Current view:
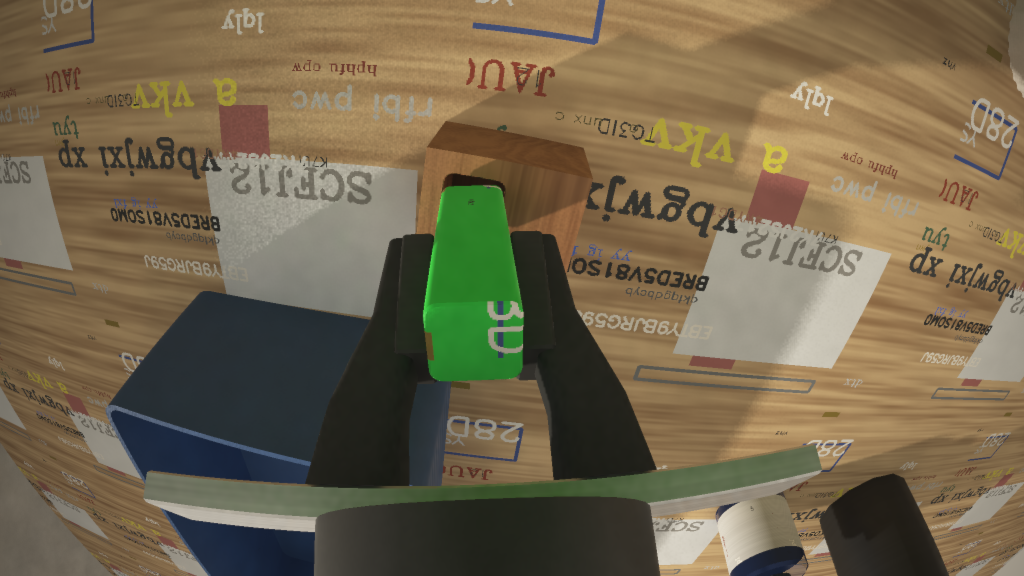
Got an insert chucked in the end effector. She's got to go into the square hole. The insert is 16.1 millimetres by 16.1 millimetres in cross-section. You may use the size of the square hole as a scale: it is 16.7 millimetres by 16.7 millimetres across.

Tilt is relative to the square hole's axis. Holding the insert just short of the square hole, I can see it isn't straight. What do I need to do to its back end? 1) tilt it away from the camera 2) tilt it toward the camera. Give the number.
1

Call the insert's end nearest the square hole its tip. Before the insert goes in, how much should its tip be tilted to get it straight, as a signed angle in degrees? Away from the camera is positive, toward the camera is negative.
-4.4°

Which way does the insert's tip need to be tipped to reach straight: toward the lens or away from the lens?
Toward the lens, by 4.4°.

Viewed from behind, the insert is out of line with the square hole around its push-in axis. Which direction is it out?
Counterclockwise

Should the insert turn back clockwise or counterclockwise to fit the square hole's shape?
clockwise

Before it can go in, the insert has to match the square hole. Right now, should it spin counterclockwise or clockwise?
clockwise

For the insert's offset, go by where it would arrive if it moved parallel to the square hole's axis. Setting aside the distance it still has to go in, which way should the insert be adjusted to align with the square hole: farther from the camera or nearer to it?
Nearer

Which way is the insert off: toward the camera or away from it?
Away from the camera, 0.9 mm.

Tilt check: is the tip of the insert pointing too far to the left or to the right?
left

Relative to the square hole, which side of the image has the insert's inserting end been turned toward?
Left

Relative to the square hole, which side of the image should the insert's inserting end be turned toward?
Right

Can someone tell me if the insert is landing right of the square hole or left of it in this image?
It's landing right of it.

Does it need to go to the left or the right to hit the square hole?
left
